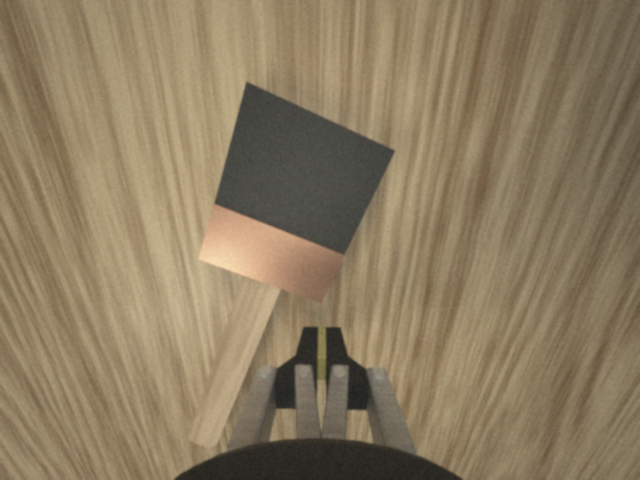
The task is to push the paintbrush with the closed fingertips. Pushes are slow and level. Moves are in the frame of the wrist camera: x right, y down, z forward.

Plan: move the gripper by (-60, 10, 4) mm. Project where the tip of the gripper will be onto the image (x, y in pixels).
(211, 352)

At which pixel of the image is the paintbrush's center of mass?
(264, 277)

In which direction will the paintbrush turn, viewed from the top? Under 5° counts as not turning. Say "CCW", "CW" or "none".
CW

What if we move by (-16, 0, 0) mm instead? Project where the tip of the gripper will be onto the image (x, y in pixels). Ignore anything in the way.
(290, 337)

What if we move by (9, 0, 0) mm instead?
(338, 337)
